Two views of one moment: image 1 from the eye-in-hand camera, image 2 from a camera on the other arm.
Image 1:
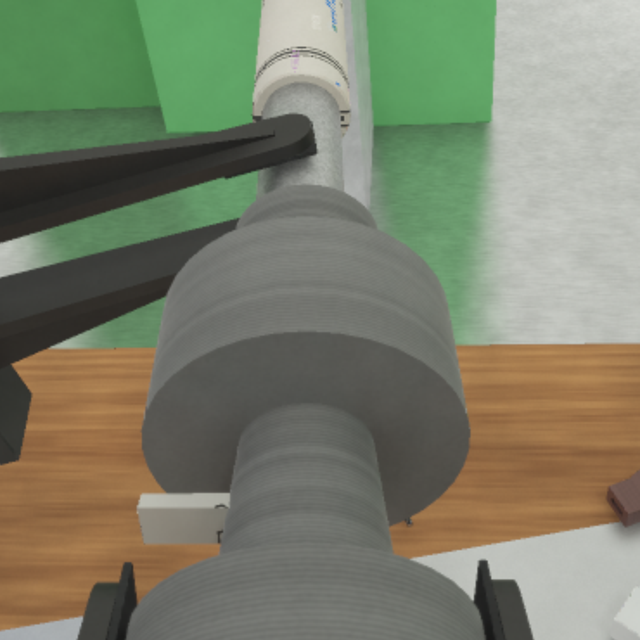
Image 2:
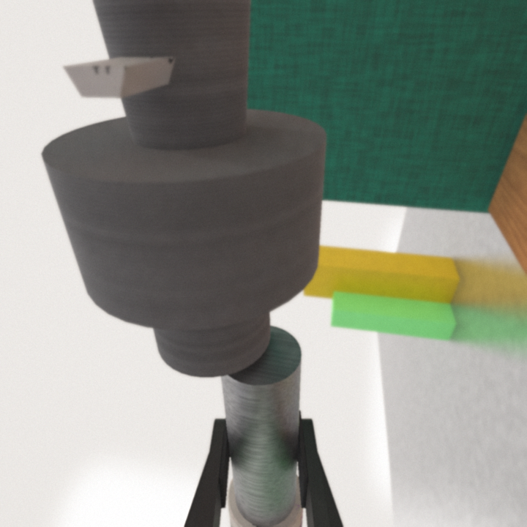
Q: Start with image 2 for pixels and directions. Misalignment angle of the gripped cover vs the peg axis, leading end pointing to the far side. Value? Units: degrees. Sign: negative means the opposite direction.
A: 0
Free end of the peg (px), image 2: (260, 352)
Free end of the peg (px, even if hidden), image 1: (299, 283)
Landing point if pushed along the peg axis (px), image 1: (306, 237)
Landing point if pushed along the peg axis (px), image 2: (215, 339)
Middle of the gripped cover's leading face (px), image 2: (214, 334)

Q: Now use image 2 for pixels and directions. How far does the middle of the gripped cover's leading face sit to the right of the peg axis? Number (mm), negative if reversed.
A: -10.4

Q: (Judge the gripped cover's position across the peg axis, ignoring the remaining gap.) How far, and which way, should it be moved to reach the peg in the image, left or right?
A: 10.4 mm right
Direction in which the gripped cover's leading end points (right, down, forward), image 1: [-0.02, -0.62, 0.79]
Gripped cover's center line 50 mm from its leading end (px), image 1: (306, 461)
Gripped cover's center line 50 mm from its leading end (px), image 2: (188, 120)
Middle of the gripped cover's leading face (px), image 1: (306, 242)

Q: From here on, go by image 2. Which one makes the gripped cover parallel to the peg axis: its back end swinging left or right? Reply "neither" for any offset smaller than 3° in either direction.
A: neither
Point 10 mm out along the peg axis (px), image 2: (258, 319)
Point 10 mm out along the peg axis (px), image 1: (299, 319)

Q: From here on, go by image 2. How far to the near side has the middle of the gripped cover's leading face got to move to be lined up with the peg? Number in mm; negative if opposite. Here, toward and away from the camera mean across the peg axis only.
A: 5.7

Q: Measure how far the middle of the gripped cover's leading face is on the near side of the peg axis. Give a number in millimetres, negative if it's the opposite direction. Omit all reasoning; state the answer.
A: -5.7

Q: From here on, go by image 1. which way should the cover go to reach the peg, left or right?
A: left

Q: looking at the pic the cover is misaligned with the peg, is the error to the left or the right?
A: to the right
